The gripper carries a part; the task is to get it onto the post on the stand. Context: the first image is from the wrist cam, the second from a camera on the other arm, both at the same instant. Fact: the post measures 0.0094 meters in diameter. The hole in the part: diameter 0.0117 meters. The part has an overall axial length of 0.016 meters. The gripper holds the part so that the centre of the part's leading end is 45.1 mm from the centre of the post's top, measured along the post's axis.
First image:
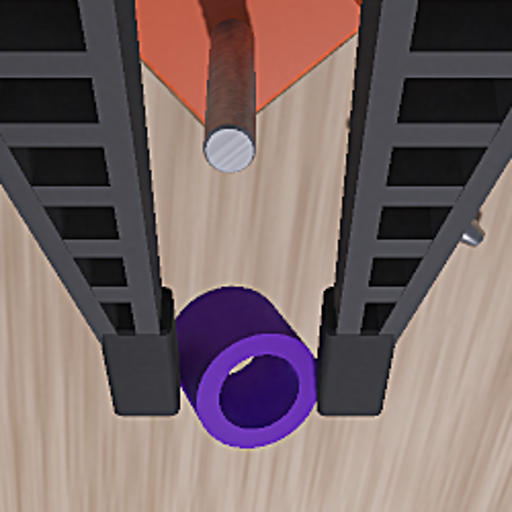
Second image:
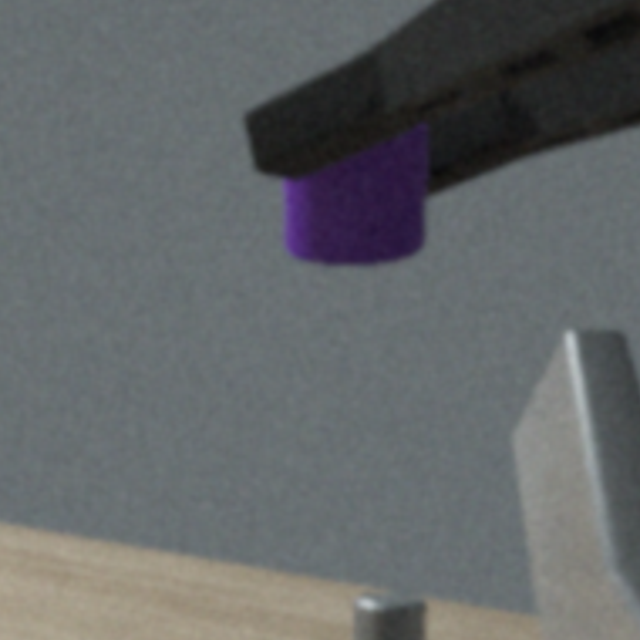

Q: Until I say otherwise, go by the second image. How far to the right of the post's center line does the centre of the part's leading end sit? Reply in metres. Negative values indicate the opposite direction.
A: -0.0063
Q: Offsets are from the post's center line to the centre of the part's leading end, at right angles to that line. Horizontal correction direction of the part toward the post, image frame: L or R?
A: R
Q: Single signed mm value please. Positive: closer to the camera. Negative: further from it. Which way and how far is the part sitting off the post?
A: -3.9
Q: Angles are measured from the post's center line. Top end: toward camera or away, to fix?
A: away
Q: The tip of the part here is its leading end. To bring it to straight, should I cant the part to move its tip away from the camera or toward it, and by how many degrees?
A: Tip toward the camera, 21°
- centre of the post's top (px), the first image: (229, 150)
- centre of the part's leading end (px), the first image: (224, 340)
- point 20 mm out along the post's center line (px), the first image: (227, 209)
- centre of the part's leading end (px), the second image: (354, 246)
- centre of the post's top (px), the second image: (390, 598)
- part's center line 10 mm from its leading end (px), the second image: (354, 169)
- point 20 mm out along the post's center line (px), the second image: (396, 444)
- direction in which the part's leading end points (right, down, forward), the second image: [0.06, 0.89, 0.45]
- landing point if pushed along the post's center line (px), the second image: (342, 590)
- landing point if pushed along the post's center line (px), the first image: (228, 188)
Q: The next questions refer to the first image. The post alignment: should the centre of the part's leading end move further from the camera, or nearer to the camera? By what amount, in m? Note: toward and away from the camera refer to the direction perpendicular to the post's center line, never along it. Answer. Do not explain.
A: nearer, 0.0074 m
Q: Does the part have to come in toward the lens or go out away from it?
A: in
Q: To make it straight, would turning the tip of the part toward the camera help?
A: Yes
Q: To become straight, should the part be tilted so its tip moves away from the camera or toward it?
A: It should be tilted so its tip moves toward the camera.
